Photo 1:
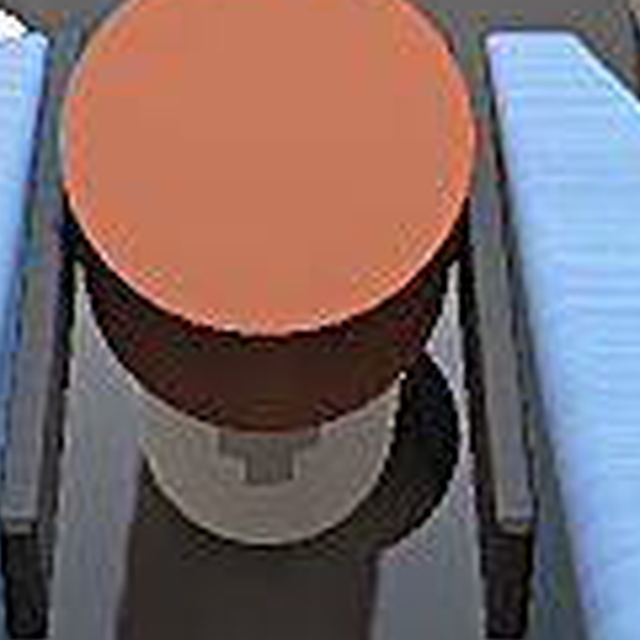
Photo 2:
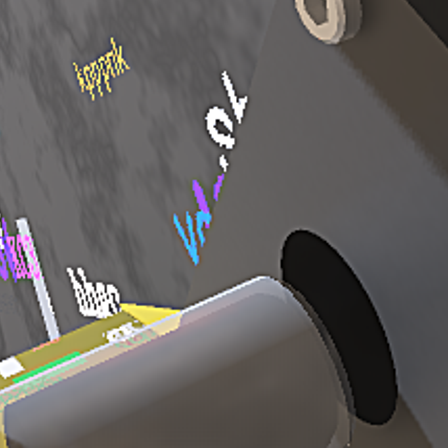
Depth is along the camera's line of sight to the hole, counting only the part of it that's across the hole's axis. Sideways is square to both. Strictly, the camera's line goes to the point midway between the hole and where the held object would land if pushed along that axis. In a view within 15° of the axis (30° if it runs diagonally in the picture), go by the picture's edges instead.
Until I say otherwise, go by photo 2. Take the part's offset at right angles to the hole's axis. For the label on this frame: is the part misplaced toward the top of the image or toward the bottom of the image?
Bottom
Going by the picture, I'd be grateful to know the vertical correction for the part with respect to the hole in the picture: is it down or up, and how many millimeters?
Up, 1.4 mm
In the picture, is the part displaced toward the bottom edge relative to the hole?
Yes
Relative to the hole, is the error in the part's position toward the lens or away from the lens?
Away from the lens
